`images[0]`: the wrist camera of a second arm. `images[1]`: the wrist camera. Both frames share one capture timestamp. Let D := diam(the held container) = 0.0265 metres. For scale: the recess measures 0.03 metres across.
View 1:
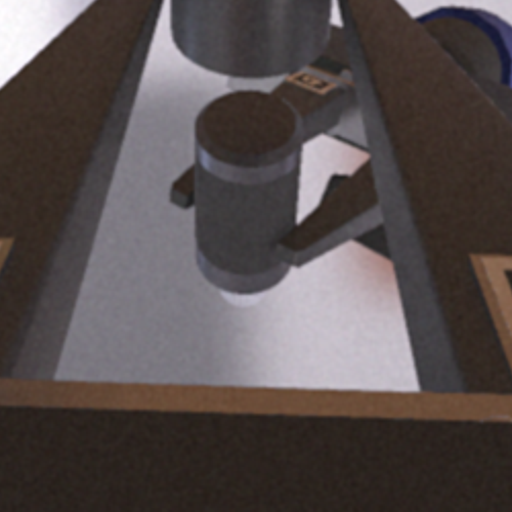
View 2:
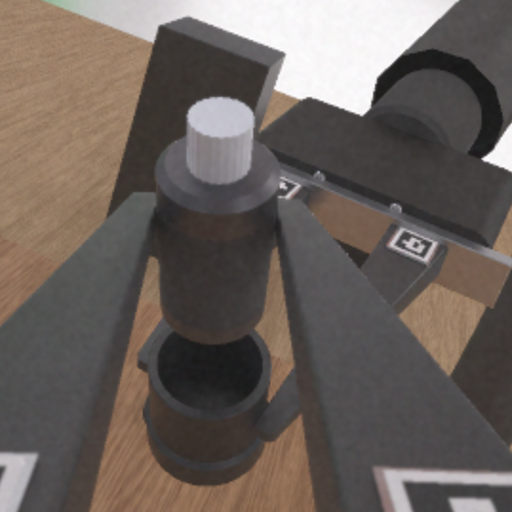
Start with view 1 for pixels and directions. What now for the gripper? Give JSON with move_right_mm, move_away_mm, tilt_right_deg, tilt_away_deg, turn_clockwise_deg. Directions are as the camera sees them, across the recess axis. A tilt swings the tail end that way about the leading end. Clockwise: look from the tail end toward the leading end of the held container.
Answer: {"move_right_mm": -0.6, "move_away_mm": -1.1, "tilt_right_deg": 0, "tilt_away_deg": 0, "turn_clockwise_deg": 0}
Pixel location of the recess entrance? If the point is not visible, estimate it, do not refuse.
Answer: [250, 28]
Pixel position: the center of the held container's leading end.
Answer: [249, 120]
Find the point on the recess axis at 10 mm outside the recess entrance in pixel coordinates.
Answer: [248, 64]
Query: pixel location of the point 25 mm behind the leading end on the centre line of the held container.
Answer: [246, 195]
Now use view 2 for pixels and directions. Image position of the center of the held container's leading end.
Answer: [212, 305]
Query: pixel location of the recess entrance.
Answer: [209, 362]
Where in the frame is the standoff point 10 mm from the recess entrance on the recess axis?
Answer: [210, 341]
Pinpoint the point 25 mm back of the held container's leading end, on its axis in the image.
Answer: [215, 237]
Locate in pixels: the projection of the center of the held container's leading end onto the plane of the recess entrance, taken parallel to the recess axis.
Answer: [209, 365]
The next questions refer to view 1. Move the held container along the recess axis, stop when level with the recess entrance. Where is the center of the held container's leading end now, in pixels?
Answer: [253, 26]
